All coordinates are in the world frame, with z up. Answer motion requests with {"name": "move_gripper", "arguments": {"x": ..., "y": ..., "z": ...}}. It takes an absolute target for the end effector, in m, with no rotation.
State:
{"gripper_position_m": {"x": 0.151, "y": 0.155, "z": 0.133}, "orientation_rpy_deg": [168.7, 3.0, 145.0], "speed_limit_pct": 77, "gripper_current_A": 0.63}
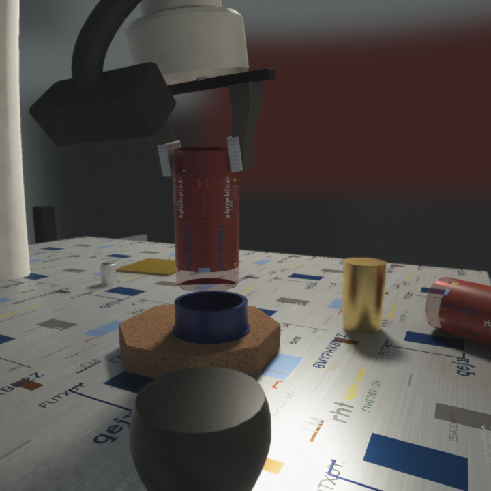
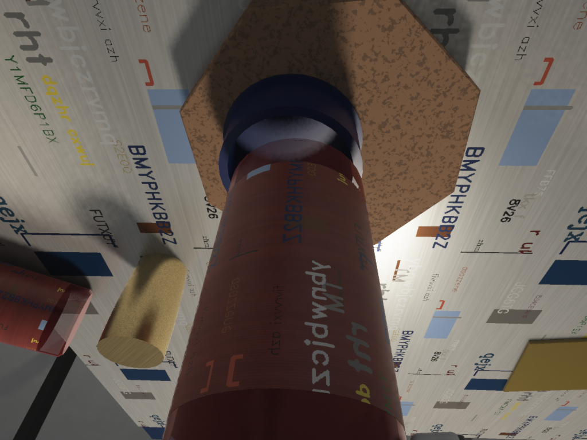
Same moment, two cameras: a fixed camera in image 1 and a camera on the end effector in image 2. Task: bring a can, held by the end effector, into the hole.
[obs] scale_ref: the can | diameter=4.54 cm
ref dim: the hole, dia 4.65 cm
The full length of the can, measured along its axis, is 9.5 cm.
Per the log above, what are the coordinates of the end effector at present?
{"x": 0.151, "y": 0.155, "z": 0.133}
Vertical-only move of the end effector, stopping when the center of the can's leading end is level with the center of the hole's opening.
{"name": "move_gripper", "arguments": {"x": 0.151, "y": 0.155, "z": 0.122}}
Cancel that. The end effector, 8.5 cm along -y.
{"name": "move_gripper", "arguments": {"x": 0.151, "y": 0.070, "z": 0.133}}
